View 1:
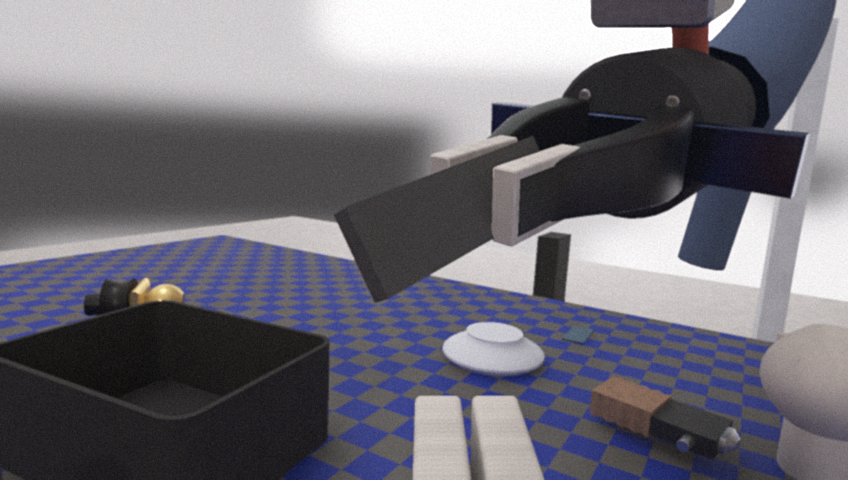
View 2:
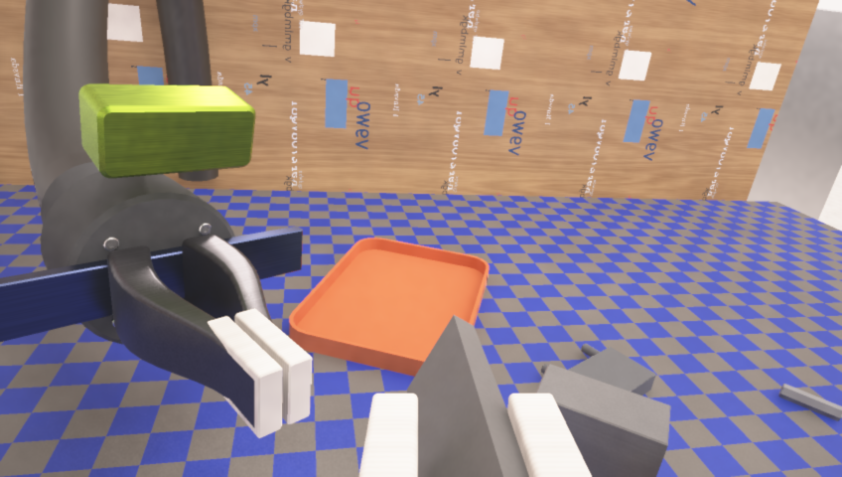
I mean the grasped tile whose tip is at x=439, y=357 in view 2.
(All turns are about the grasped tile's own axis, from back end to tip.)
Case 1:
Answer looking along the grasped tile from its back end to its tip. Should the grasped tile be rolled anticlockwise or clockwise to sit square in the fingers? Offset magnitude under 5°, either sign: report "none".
Anticlockwise
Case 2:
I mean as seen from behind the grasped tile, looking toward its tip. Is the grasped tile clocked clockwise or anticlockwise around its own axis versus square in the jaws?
Clockwise
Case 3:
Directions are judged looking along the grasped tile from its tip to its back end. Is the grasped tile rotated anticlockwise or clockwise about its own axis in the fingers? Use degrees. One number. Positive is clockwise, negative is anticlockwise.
-30.6
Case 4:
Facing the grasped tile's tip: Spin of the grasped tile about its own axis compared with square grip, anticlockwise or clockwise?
Anticlockwise
